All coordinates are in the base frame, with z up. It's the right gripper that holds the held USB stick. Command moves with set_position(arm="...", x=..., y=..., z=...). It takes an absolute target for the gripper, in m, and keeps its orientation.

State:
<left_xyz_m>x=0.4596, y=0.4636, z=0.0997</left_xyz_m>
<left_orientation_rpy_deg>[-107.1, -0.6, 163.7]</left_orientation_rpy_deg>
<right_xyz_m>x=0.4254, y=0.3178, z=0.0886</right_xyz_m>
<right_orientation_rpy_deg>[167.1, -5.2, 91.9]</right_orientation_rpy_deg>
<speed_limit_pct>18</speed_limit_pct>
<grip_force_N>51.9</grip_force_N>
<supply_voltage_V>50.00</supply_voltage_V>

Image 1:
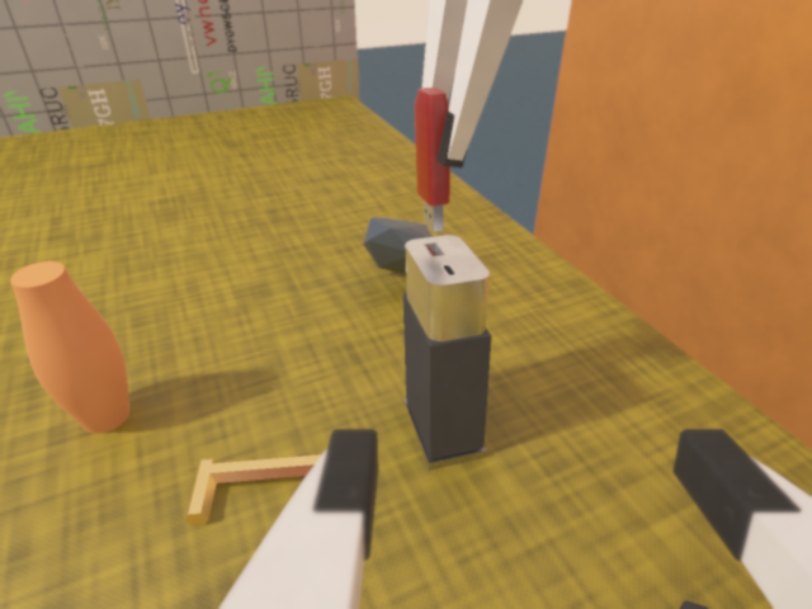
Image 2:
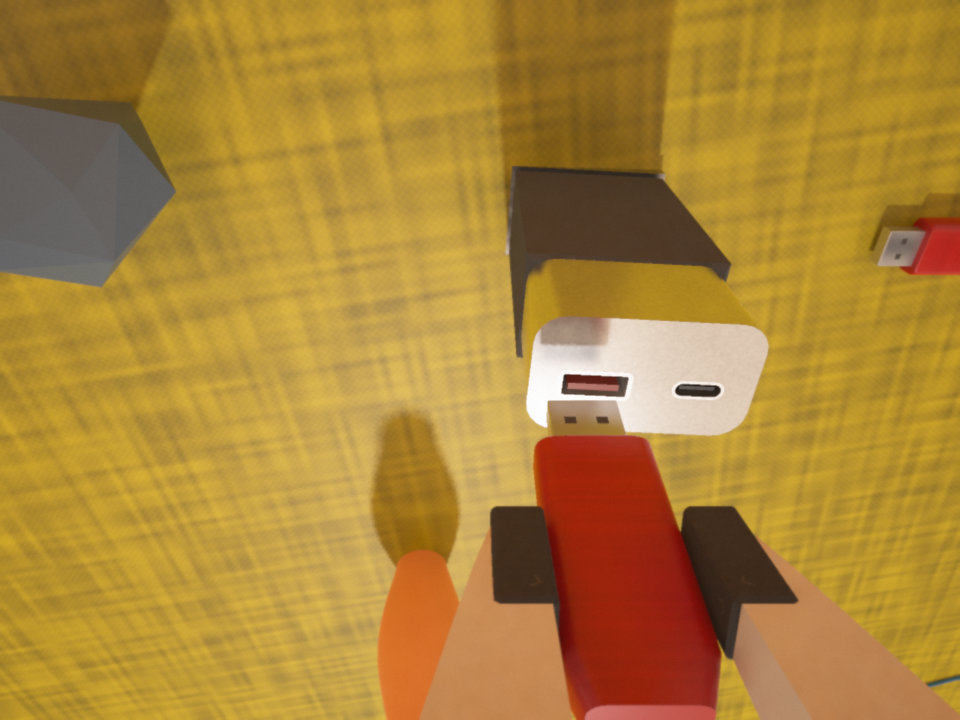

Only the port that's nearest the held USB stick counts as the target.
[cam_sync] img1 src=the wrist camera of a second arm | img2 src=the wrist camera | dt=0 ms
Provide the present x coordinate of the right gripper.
0.4254

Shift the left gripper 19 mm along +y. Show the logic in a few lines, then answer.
Now at x=0.4596, y=0.4636, z=0.0997
Move by x=0.0000, y=0.0190, z=0.0000
x: 0.4596 + 0.0000 = 0.4596
y: 0.4636 + 0.0190 = 0.4826
z: 0.0997 + 0.0000 = 0.0997
So: set_position(arm="left", x=0.4596, y=0.4826, z=0.0997)
